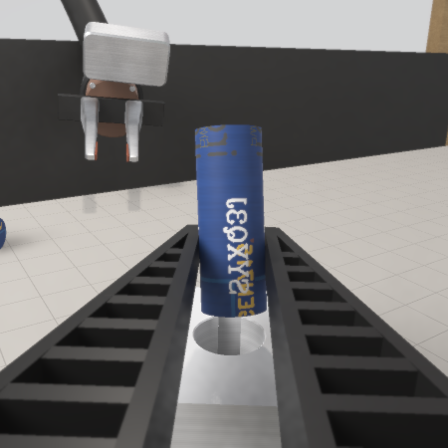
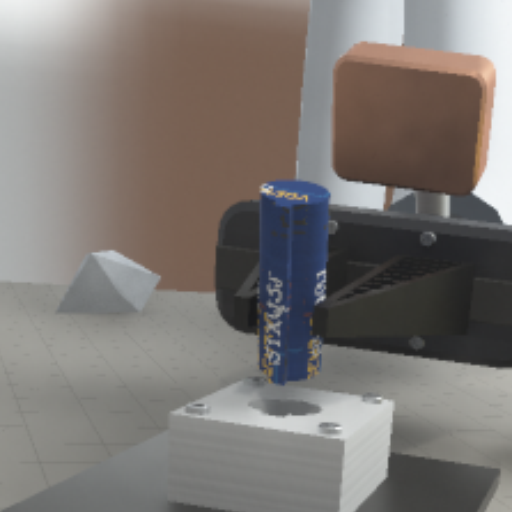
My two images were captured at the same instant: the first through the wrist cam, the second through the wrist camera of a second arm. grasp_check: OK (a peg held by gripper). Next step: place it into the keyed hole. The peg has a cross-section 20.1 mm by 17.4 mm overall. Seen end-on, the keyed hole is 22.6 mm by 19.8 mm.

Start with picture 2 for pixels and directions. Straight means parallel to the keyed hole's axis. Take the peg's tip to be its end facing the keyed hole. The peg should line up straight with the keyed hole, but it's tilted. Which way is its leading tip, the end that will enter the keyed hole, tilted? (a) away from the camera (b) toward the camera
a
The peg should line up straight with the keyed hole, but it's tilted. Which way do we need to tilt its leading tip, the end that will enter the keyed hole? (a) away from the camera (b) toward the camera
b
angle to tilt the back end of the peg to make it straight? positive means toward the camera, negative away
-17°
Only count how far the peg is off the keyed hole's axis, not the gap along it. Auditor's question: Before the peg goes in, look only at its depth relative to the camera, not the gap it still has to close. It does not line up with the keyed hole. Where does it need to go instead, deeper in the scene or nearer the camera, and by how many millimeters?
Nearer the camera, 4.7 mm
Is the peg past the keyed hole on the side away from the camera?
Yes
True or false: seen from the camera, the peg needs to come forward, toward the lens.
True
